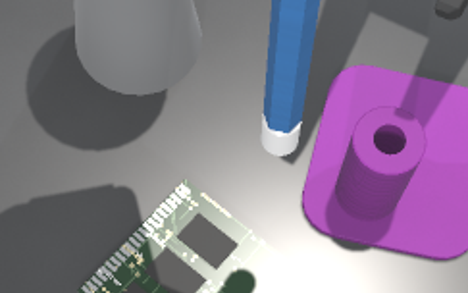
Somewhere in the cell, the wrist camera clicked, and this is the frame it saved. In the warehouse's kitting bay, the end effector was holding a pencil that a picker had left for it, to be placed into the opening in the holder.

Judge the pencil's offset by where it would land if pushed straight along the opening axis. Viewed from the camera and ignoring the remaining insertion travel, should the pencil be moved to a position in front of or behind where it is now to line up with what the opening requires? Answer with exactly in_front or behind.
behind
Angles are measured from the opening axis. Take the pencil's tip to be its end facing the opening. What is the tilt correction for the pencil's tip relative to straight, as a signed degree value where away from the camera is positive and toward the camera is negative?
+2°
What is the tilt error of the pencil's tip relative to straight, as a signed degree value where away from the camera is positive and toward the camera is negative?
-2°
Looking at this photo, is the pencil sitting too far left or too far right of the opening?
It's sitting too far left.
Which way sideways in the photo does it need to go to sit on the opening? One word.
right
